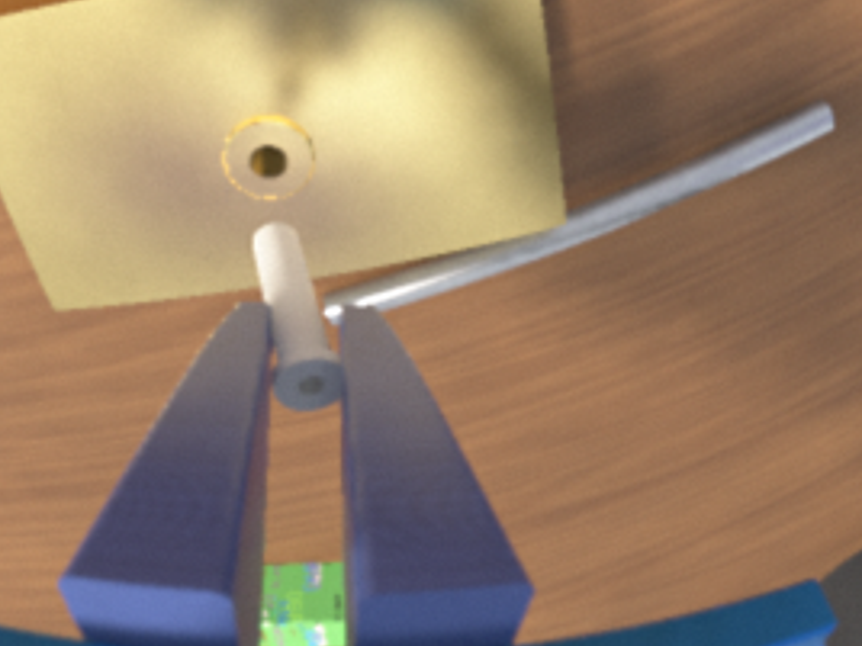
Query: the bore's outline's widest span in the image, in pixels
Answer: 40 px
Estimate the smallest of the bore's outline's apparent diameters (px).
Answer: 34 px
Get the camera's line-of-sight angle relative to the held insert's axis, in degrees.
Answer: 35°
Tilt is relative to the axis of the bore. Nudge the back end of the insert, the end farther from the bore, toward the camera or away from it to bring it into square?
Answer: Away from it
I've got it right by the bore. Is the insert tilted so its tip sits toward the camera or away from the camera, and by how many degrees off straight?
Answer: Tip away from the camera, 2°
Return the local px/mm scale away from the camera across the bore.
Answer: 4.9
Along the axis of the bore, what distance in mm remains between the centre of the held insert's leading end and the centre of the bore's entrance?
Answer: 24.0 mm
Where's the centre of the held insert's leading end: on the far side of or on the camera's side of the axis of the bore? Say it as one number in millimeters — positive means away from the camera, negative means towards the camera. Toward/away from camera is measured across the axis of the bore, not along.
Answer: -0.3
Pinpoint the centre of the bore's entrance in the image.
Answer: [268, 162]
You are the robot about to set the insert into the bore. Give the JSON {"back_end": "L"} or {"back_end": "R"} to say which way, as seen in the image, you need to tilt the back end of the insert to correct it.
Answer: {"back_end": "L"}
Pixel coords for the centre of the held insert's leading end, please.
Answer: [276, 241]
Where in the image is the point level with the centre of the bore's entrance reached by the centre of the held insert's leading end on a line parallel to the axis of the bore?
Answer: [282, 162]
